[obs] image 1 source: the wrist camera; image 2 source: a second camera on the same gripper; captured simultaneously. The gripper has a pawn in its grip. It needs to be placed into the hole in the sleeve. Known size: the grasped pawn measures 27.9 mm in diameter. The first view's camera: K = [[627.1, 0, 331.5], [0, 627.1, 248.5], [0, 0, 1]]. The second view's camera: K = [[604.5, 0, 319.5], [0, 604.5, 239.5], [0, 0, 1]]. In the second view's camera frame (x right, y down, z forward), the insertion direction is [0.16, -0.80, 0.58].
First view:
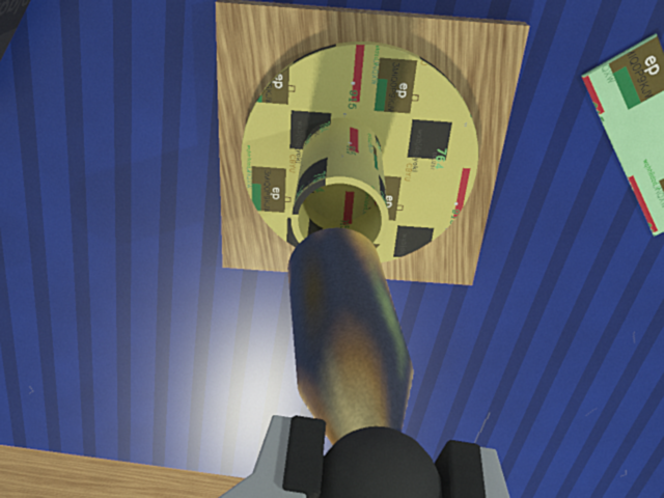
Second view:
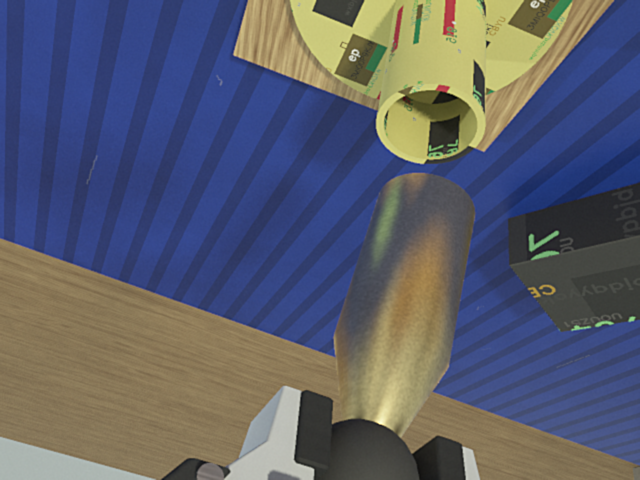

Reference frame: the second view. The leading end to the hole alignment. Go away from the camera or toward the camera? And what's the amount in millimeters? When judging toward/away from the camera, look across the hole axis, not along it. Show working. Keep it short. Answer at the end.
The second view: leading end at (425, 208), hole at (429, 126)
The first view: leading end at (333, 266), hole at (339, 221)
Let g be the gap along the axis, d the offset away from the second view's camera, and s the offset to the right in the second view
s ≈ 0.8 mm
In the second view it looks 22.8 mm out along the axis: 0.68 g + 0.73 d = 22.8
In the first view it looks 13.8 mm out along the axis: 0.48 g - 0.82 d + 0.32 s = 13.8
Solving: g = 31.5 mm, d = 1.9 mm
Answer: toward, 1.9 mm
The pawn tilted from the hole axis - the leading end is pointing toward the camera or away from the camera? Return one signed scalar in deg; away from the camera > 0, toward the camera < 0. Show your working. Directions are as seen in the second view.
If it were straight, the pawn would be seen about 50° from end-on
It's seen about 47° from end-on
Its tail end leans 50 - 47 = 3° toward the camera, so its leading end points away from the camera
Answer: 3
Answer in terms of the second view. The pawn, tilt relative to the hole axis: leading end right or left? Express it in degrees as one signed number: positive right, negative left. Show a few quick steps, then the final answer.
Leading end at (425, 208)
50 mm back along its center line: (388, 358)
If it were straight, that would be at (412, 369)
The difference has a component of 24.8 px left
At about 4.27 px/mm, that's 24.8 / 4.27 = 5.8 mm
Its tail end leans asin(5.8 / 50) = 7° that way, so its leading end points right
Answer: 7
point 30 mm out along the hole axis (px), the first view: (338, 268)
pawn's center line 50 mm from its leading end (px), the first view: (356, 385)
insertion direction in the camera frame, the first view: [0.03, -0.51, 0.86]
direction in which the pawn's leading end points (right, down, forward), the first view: [-0.11, -0.53, 0.84]
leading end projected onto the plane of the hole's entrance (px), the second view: (431, 131)
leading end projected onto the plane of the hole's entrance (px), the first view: (335, 217)
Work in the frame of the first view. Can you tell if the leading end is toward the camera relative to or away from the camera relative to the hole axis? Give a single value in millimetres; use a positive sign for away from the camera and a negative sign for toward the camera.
-1.4
